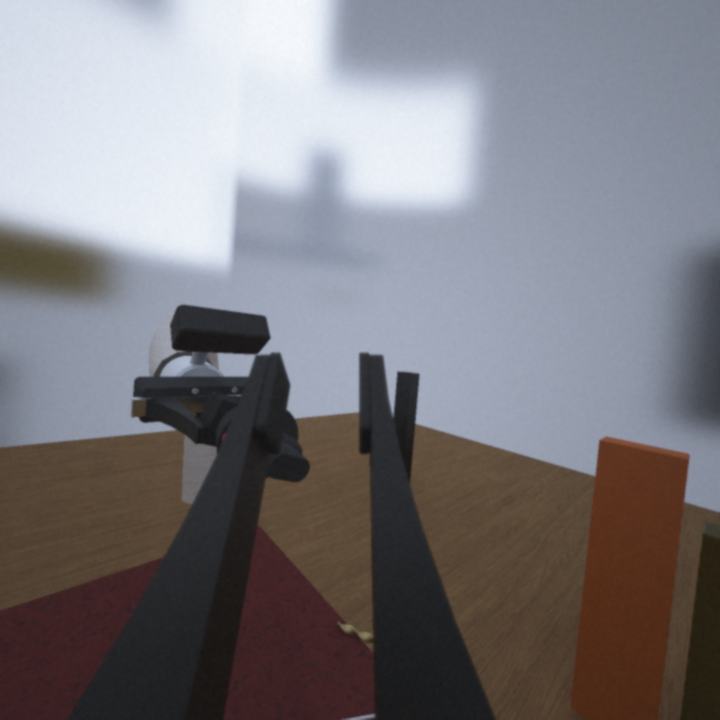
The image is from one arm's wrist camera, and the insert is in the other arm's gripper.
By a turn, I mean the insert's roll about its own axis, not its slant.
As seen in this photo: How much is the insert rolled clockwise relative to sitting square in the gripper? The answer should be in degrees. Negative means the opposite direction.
20.8
